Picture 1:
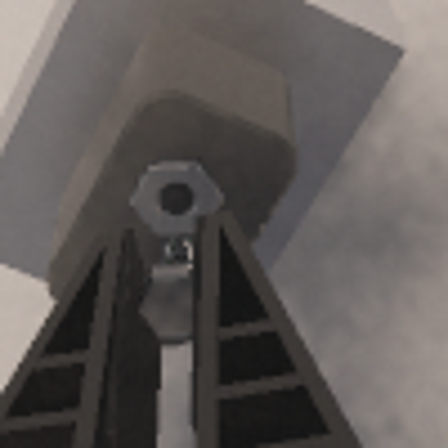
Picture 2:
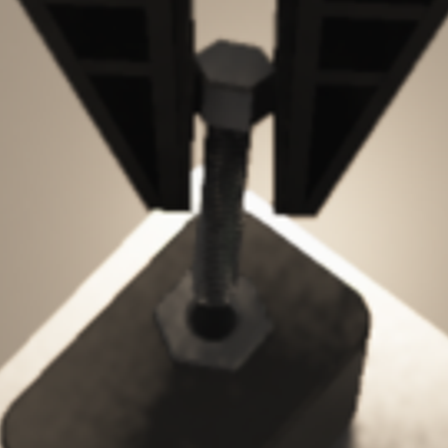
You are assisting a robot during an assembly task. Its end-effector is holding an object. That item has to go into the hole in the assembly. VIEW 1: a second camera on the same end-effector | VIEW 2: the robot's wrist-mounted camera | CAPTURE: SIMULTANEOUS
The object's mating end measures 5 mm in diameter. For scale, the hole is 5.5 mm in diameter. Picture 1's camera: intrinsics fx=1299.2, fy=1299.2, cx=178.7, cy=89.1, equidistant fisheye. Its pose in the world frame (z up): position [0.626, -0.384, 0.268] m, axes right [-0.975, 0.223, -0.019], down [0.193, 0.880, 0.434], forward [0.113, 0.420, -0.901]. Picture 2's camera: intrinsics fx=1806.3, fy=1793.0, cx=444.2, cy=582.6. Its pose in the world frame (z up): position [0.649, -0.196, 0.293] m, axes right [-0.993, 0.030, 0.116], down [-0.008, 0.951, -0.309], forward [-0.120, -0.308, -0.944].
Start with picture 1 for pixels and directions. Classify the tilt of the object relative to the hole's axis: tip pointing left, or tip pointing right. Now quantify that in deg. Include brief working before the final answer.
Tip at (179, 253)
20 mm back along its center line: (174, 287)
If it were straight, that would be at (176, 339)
The difference has a component of 3.6 px left
At about 7.95 px/mm, that's 3.6 / 7.95 = 0.5 mm
Its rear end leans asin(0.5 / 20) = 1° that way, so its tip points right
=> right, 1°
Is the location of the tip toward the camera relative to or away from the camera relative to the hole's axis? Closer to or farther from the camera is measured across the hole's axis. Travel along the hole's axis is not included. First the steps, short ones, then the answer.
Picture 1: tip at (179, 253), hole at (176, 201)
Picture 2: tip at (213, 291), hole at (213, 316)
Let g be the gap along the axis, d the offset away from picture 1's camera, and s the offset to the right in picture 1
s ≈ 0.7 mm
In picture 1 it looks 7.3 mm out along the axis: 0.51 g + 0.86 d = 7.3
In picture 2 it looks 2.8 mm out along the axis: 0.44 g - 0.86 d - 0.24 s = 2.8
Solving: g = 10.8 mm, d = 2.1 mm
=> away
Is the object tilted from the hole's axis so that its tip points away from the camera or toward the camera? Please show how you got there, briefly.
If it were straight, the object would be seen about 33° from end-on
It's seen about 12° from end-on
Its rear end leans 33 - 12 = 21° toward the camera, so its tip points away from the camera
=> away
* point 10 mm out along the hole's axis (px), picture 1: (174, 237)
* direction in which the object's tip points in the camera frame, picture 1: [0.03, -0.09, 1.00]
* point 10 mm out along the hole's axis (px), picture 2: (212, 275)
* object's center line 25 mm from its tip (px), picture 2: (231, 102)
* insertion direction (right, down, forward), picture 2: [-0.12, 0.31, 0.94]
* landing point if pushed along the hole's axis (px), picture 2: (214, 334)
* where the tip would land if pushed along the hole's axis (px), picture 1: (180, 214)
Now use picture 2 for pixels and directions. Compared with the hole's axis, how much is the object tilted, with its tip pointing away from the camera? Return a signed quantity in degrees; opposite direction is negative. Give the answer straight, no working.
-20
